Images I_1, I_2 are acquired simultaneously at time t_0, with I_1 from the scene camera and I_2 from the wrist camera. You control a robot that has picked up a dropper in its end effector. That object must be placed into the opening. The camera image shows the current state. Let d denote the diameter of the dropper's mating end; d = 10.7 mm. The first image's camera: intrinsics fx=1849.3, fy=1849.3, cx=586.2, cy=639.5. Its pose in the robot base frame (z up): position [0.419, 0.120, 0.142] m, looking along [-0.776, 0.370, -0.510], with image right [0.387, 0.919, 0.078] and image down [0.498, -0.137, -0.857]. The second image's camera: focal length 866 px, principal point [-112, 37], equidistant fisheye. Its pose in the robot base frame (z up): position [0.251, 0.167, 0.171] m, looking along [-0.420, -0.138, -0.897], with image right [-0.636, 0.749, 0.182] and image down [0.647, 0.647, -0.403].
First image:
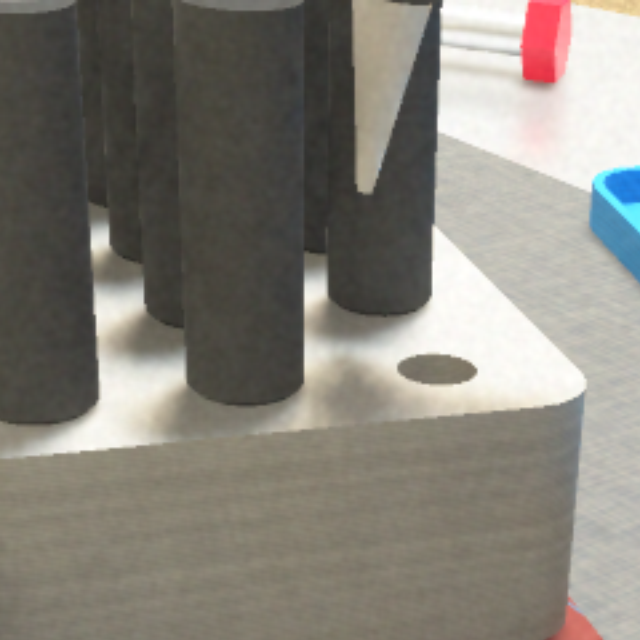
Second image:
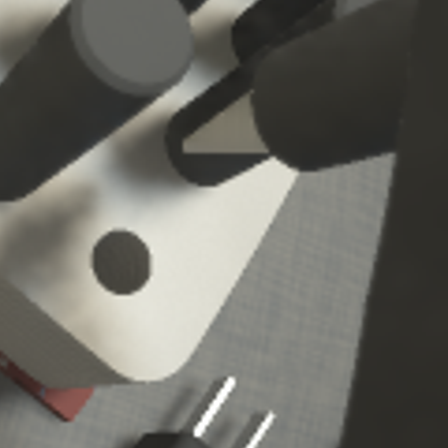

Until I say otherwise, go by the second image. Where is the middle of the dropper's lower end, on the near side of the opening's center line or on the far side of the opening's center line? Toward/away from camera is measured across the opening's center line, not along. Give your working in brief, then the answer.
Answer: The second image: tip at [188, 145], opening at [122, 262]
The first image: tip at [364, 190], opening at [437, 369]
Let g be the gap along the axis, d the offset away from the second image's camera, and s the offset downward in the second image
s ≈ -11.5 mm
In the second image it looks 15.3 mm out along the axis: 0.46 g + 0.89 d + 0.08 s = 15.3
In the first image it looks 23.5 mm out along the axis: 0.92 g + 0.38 d - 0.04 s = 23.5
Solving: g = 22.3 mm, d = 6.7 mm
Answer: far side
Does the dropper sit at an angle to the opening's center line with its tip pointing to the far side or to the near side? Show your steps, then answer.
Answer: If it were straight, the dropper would be seen about 34° from end-on
It's seen about 31° from end-on
Its rear end leans 34 - 31 = 3° to the near side, so its tip points to the far side
Answer: far side
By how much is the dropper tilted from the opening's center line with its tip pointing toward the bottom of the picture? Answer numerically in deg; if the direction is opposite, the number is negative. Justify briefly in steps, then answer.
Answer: Tip at [188, 145]
30 mm back along its center line: [310, 104]
If it were straight, that would be at [307, 69]
The difference has a component of 32.5 px toward the bottom of the picture
At about 8.43 px/mm, that's 32.5 / 8.43 = 3.9 mm
Its rear end leans asin(3.9 / 30) = 7° that way, so its tip points toward the top of the picture
Answer: -7
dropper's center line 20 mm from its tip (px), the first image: [385, 44]
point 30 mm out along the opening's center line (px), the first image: [445, 154]
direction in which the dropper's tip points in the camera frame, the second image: [-0.17, 0.27, 0.95]
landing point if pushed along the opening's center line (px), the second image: [124, 184]
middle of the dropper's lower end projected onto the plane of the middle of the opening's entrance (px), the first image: [362, 343]
